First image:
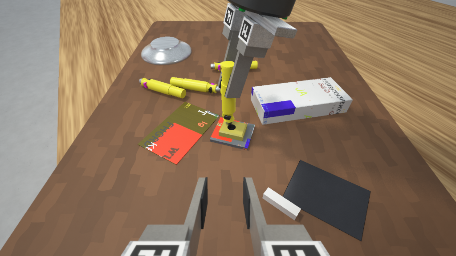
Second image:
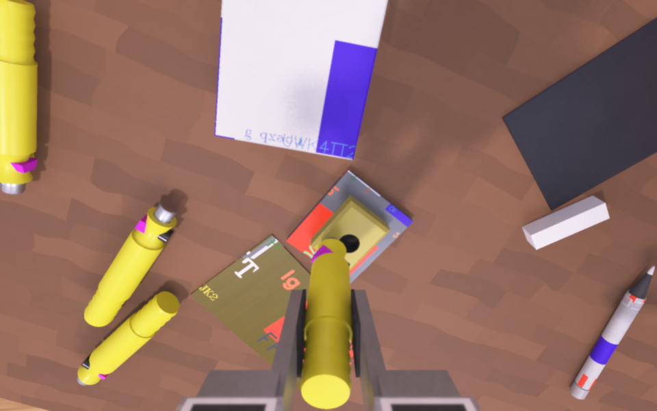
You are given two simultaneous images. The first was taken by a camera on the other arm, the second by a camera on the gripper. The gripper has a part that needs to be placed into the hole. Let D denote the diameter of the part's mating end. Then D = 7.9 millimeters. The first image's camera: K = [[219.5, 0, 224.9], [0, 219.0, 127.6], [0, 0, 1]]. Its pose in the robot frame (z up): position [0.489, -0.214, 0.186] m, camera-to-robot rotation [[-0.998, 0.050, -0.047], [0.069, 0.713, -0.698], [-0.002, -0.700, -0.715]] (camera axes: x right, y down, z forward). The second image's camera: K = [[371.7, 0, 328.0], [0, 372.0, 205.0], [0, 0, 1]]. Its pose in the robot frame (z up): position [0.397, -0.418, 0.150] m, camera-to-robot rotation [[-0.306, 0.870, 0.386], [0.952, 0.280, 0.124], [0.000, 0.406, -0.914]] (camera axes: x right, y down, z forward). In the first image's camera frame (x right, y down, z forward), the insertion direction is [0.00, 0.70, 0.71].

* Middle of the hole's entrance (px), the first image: (231, 127)
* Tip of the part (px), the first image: (228, 122)
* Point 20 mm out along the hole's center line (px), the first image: (231, 113)
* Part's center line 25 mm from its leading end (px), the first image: (228, 105)
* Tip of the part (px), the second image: (331, 244)
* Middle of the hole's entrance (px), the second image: (349, 243)
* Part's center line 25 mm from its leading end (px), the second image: (330, 279)
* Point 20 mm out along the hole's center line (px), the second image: (351, 270)
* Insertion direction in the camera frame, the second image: [0.00, -0.41, 0.91]
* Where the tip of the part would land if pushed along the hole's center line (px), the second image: (331, 244)
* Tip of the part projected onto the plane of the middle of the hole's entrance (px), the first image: (228, 122)
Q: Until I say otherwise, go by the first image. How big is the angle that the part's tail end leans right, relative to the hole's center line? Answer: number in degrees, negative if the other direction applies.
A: -1
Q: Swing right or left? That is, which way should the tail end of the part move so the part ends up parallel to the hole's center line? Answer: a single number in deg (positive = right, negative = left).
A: 1
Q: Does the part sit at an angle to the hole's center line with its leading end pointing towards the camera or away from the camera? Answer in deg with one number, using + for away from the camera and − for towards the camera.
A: -1
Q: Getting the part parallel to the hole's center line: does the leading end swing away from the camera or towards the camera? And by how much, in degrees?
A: 1 deg away
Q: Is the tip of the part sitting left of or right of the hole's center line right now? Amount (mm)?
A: 3 mm left
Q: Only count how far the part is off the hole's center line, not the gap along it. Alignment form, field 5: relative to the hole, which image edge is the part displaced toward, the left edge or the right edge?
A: Left edge
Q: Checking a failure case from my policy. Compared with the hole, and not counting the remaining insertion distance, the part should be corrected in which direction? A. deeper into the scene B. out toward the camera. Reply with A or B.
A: B
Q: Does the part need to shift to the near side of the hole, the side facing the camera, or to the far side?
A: near
